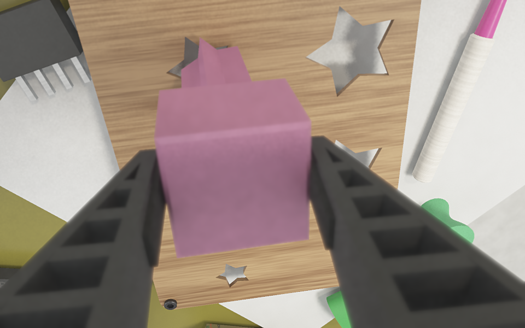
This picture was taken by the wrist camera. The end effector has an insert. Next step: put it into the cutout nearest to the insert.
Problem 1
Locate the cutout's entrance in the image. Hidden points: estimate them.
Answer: [201, 69]
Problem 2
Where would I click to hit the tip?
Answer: [213, 65]
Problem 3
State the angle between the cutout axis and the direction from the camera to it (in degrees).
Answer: 20
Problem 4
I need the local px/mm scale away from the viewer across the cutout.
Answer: 2.5
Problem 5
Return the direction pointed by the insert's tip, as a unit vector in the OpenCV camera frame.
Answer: [-0.16, -0.50, 0.85]
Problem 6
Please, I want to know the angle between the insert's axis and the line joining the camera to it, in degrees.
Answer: 18
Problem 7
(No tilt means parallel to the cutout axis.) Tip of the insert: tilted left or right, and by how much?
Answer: Left by 3°
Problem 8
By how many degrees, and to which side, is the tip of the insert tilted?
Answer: 3° to the left
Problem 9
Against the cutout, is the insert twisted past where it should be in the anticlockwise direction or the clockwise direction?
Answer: clockwise
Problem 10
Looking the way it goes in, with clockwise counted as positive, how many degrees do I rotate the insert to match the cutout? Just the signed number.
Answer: -2
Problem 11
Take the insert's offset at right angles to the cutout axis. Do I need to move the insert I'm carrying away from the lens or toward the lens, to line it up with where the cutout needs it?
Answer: I need to move it away from the lens.
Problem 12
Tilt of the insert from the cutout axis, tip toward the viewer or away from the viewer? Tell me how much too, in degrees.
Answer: 2° away
